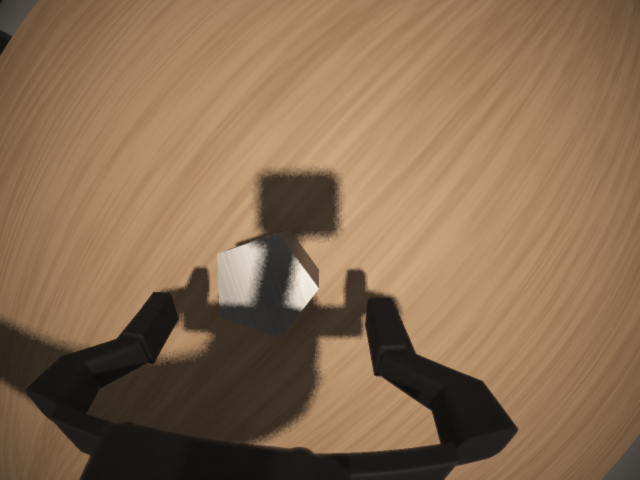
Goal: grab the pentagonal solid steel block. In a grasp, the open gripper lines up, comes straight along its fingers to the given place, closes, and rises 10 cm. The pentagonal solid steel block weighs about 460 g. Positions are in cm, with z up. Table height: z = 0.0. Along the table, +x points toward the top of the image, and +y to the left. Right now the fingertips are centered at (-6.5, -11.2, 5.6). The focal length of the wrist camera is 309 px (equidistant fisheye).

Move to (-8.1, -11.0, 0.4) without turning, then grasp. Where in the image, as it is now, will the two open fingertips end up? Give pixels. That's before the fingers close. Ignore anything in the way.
(213, 308) and (347, 311)

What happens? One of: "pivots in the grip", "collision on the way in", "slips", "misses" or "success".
slips
